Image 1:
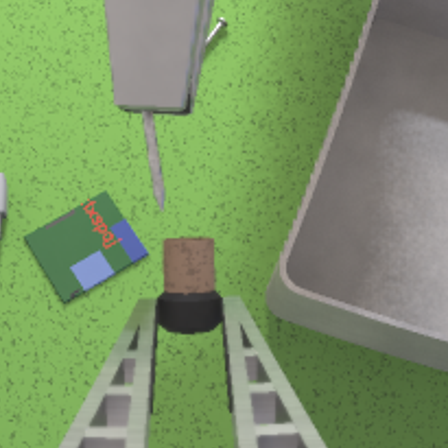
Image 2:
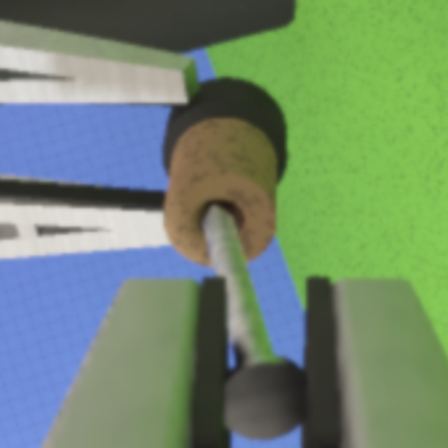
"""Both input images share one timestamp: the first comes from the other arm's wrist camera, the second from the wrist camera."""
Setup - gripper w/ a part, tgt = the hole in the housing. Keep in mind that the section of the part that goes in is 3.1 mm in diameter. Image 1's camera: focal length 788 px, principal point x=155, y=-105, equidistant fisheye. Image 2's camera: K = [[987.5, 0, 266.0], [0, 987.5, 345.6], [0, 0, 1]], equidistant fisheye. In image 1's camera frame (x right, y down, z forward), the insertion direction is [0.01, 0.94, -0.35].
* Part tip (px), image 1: x=162, y=211
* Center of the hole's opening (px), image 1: x=188, y=239
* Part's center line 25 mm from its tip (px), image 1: x=148, y=120
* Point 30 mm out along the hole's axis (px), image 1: x=186, y=124
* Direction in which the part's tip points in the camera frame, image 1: [0.14, 0.85, -0.50]
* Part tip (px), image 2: x=214, y=206
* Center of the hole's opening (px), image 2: x=220, y=222
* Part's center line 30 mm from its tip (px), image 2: x=254, y=357
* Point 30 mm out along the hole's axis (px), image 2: x=207, y=404
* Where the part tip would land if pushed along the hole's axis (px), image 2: x=216, y=171
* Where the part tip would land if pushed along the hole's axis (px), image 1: x=162, y=239
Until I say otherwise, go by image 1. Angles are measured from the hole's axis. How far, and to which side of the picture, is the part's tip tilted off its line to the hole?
7.8° to the right
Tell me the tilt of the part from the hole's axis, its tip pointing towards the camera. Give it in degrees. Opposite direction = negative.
9.8
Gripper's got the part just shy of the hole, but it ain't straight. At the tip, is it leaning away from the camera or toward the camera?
Toward
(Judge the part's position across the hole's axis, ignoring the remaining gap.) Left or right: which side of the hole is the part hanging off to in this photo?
left
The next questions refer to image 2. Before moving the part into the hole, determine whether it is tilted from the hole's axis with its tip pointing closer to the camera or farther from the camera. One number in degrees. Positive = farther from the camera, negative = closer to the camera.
9.9
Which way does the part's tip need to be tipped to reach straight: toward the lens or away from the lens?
Toward the lens, by 9.9°.
